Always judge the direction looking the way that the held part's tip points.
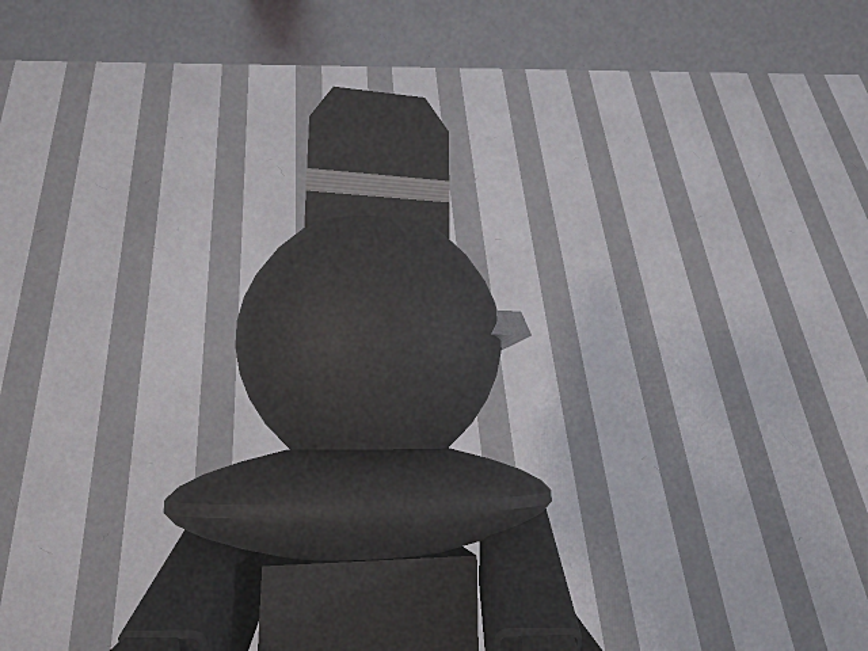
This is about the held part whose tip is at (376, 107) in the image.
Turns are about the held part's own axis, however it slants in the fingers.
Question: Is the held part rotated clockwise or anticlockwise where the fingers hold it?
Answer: clockwise
